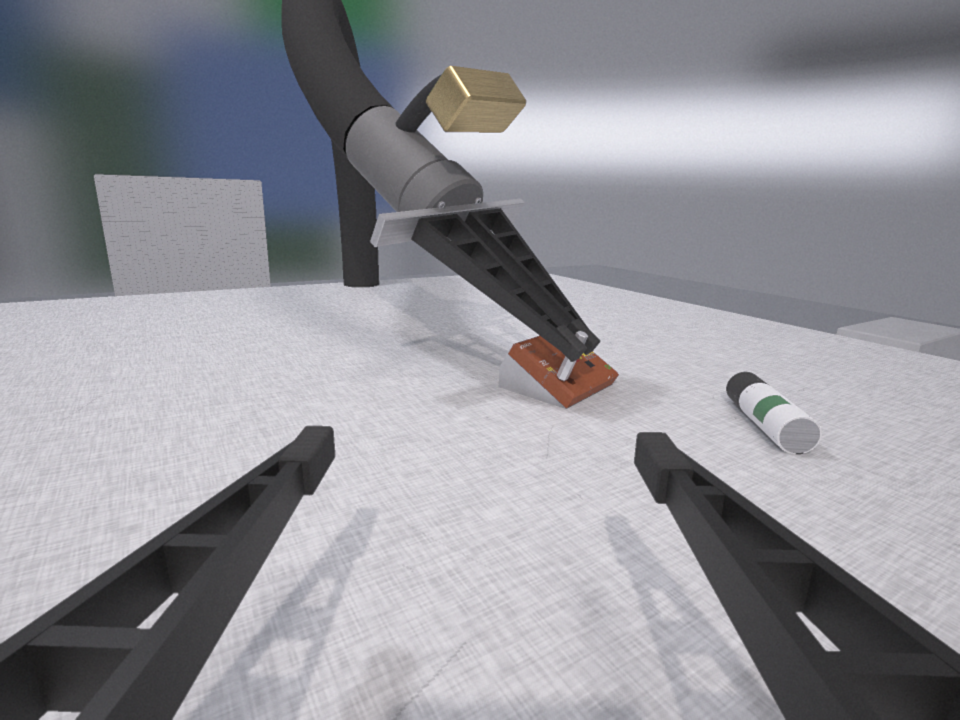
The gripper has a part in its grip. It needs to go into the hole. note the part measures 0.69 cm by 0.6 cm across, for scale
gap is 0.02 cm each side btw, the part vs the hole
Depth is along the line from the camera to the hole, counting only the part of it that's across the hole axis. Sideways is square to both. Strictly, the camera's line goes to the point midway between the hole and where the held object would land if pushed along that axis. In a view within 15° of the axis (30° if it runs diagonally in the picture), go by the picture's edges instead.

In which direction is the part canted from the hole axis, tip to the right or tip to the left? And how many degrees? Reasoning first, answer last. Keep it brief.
Tip at (561, 377)
30 mm back along its center line: (581, 336)
If it were straight, that would be at (586, 340)
The difference has a component of 6.5 px to the left
At about 1.76 px/mm, that's 6.5 / 1.76 = 3.7 mm
Its back end leans asin(3.7 / 30) = 7° that way, so its tip points to the right
=> right, 7°
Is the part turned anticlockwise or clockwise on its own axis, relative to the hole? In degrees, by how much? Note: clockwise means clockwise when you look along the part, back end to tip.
Hard to tell from this view: somewhere between 17° clockwise and 23° anticlockwise. A closer look or another angle would help.
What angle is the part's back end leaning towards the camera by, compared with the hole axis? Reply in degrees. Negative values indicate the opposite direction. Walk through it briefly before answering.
If it were straight, the part would be seen about 59° from end-on
It's seen about 62° from end-on
Its back end leans 62 - 59 = 3° further from the camera, so its tip points nearer to the camera
=> -3
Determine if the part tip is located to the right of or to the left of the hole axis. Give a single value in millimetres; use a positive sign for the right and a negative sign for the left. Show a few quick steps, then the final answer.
Tip at (561, 377), hole at (570, 380)
Gap along the axis ≈ 1.4 mm
Pushed straight in, it lands at (560, 379)
Its miss has a component of 9.0 px to the left
Scale that way ≈ 1.66 px/mm
Offset = 9.0 / 1.66 = 5.4 mm
=> -5.4
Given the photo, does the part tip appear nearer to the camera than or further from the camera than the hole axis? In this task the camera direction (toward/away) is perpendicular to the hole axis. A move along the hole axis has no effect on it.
nearer
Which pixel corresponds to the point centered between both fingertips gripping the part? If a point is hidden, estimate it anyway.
(586, 351)
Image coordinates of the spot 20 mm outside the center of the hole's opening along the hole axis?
(586, 356)
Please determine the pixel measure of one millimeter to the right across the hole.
1.7
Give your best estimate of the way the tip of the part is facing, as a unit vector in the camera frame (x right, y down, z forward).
[-0.29, 0.82, 0.50]
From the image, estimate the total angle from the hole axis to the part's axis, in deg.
7°
